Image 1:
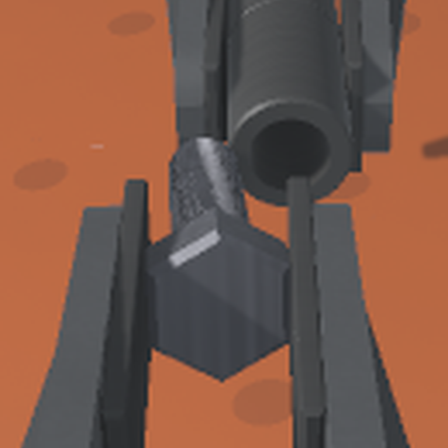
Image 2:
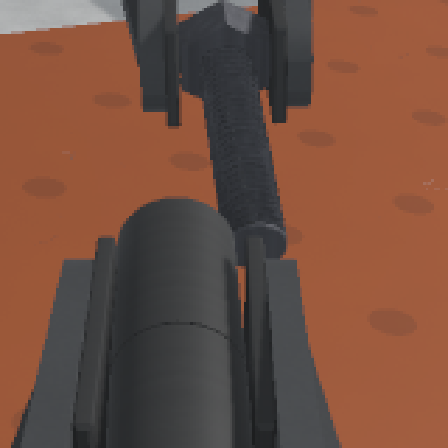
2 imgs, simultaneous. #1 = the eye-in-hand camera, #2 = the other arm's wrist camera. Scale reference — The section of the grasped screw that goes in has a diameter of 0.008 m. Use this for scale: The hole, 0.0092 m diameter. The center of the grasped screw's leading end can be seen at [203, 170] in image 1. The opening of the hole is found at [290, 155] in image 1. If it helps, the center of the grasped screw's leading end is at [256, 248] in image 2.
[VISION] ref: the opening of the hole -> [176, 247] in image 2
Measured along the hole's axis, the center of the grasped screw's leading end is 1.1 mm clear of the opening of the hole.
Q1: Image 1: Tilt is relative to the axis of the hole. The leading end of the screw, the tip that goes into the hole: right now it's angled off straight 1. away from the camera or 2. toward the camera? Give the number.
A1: 1
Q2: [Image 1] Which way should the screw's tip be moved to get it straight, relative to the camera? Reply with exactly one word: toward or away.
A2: toward
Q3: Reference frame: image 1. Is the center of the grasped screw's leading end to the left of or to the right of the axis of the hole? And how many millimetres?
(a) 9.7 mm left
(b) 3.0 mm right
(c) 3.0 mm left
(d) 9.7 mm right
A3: a
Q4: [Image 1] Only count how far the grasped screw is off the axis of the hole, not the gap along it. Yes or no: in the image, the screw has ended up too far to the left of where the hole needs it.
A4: Yes
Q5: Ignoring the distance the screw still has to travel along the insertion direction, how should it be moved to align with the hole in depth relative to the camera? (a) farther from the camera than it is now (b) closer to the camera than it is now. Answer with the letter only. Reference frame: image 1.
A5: b
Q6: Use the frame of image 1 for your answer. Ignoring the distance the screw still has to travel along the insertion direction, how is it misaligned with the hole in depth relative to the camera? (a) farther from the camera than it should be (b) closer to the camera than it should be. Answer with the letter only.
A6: a
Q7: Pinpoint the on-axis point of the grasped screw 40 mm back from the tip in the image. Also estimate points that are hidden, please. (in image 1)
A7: [219, 303]
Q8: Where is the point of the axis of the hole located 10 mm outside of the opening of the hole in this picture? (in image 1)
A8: [292, 203]
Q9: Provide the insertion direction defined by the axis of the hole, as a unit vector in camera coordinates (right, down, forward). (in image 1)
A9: [-0.01, -0.61, 0.79]
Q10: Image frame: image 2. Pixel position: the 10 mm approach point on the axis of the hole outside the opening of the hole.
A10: [175, 205]
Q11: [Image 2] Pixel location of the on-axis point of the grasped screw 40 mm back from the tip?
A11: [222, 46]
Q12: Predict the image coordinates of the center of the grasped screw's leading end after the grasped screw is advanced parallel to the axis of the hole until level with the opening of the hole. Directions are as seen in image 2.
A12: [257, 252]
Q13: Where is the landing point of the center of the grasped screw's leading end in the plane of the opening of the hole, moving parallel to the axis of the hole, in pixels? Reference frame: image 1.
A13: [203, 165]
